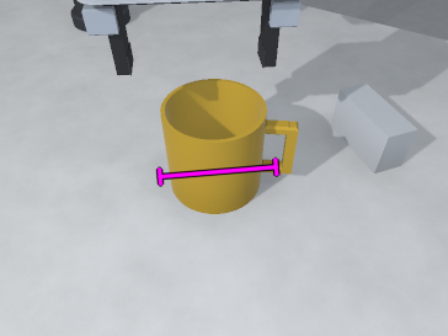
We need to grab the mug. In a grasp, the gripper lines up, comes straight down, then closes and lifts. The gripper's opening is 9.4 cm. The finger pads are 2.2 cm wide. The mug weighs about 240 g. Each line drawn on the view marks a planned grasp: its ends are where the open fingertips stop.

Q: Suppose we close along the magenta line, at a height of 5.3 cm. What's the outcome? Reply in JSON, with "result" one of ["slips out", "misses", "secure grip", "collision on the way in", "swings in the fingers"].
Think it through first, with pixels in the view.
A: Open fingertips: (160, 176) and (276, 167)
Way in: clear.
The fingers overlap it by 3.3 cm from their tips.
They meet a corner or a slope.
That's too steep for friction to hold.
Answer: {"result": "slips out"}
